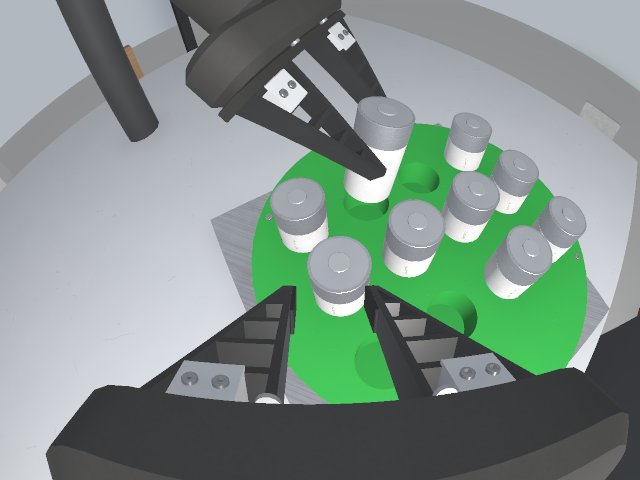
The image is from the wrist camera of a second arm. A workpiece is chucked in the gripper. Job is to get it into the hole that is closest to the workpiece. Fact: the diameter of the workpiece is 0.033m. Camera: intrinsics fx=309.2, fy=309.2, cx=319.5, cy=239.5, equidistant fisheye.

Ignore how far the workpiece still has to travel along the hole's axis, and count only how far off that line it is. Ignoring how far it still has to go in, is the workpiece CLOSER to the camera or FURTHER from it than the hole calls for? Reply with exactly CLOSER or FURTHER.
FURTHER
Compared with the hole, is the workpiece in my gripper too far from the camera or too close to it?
It's too far from the camera.
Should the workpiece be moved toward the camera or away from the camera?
toward the camera
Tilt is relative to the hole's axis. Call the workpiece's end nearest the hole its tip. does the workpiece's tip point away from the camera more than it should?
no
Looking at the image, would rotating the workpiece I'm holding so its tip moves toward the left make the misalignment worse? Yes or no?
Yes
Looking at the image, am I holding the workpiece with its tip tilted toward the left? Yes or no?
Yes
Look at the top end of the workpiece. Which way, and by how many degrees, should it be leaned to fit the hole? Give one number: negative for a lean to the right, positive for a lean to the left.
+9°
